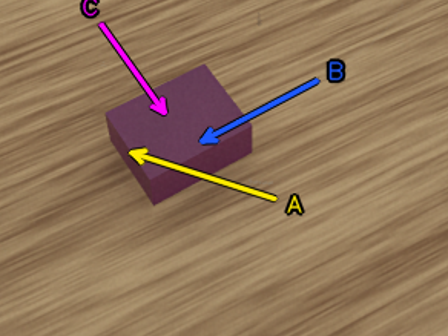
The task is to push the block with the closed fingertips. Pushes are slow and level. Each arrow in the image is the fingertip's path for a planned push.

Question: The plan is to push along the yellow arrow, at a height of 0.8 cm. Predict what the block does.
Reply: It slides, and turns clockwise by about 40° (seen from above).
